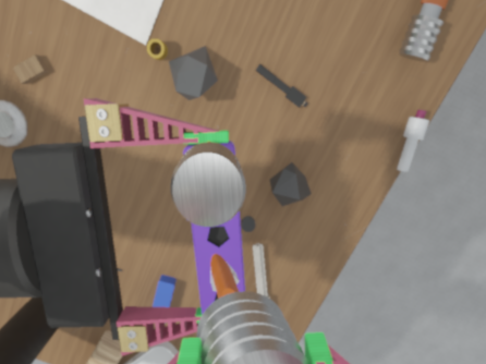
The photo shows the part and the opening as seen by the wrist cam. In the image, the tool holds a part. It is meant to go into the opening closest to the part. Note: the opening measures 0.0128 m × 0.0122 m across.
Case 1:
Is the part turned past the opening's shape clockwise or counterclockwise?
counterclockwise

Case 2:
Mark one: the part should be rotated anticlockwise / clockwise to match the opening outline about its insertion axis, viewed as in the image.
clockwise

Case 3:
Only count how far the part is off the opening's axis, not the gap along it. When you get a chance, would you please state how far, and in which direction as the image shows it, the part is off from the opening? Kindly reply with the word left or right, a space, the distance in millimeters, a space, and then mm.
right 1.7 mm

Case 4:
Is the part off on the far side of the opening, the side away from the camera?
No

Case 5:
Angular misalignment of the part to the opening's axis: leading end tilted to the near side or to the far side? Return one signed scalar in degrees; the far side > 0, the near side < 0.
-2

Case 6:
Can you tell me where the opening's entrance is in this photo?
[217, 236]

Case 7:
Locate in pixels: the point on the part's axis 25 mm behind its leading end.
[230, 298]

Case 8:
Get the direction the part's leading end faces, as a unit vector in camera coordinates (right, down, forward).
[-0.12, -0.42, 0.90]

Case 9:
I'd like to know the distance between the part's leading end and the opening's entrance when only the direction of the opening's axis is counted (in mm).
69.0 mm

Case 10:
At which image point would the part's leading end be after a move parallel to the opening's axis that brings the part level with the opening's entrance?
[221, 229]

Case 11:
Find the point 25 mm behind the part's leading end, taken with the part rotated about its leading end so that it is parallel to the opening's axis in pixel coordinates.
[222, 297]
